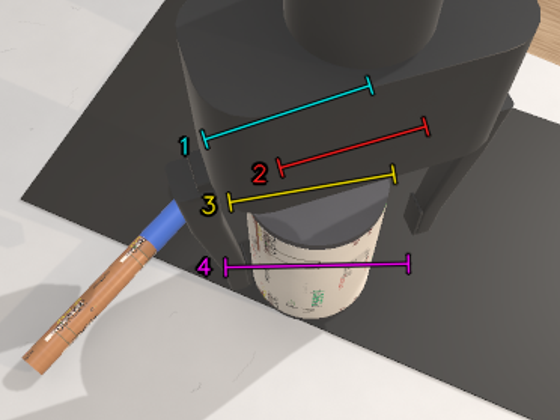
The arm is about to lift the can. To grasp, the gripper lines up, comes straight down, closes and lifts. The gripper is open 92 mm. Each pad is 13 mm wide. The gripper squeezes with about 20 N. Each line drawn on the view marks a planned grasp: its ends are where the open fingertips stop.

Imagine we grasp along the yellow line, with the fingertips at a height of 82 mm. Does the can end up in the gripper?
Yes
